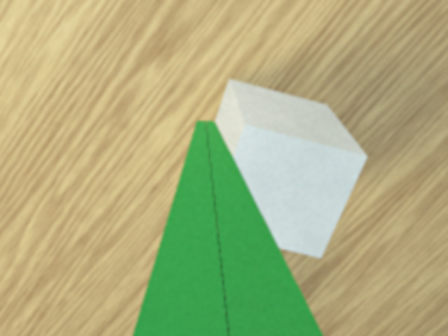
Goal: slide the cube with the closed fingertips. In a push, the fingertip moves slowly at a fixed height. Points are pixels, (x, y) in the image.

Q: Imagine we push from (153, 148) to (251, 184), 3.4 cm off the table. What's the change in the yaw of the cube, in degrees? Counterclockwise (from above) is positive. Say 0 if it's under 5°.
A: 24
